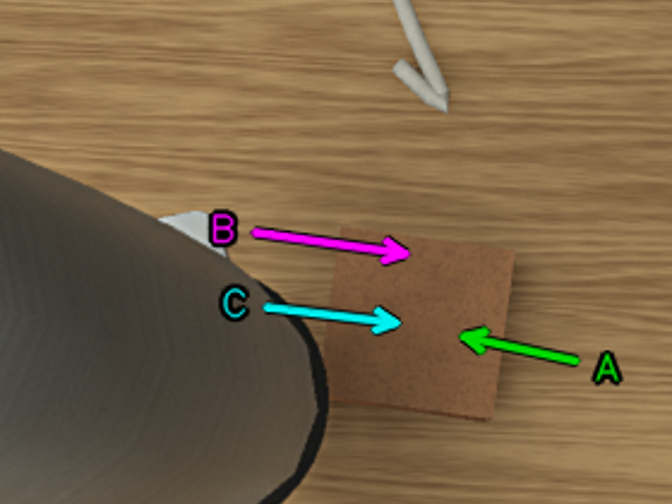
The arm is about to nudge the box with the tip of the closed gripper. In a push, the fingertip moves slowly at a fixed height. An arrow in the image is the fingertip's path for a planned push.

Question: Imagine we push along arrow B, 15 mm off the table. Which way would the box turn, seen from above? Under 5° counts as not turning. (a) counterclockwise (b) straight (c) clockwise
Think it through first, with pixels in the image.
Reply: The push goes from (255, 232) to (404, 253).
In the image, it goes mostly right.
The center of mass is at (413, 326).
The push's line passes above the center of mass.
Pushing right, above the center of mass, turns it clockwise.
Answer: c
